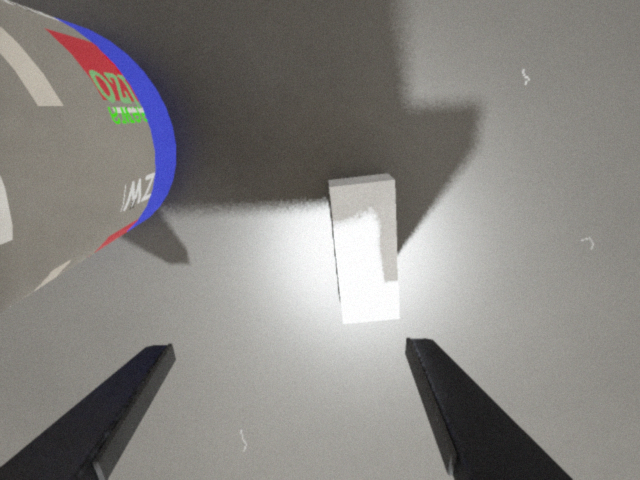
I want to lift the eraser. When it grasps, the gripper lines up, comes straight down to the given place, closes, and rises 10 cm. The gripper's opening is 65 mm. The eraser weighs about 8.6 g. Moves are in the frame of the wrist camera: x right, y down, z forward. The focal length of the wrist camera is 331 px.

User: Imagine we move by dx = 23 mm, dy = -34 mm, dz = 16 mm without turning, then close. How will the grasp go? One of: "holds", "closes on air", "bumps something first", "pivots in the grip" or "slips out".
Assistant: holds

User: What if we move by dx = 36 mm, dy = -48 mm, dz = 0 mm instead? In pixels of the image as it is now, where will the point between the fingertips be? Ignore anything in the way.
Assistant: [418, 178]

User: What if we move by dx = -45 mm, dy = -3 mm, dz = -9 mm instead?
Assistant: [110, 349]
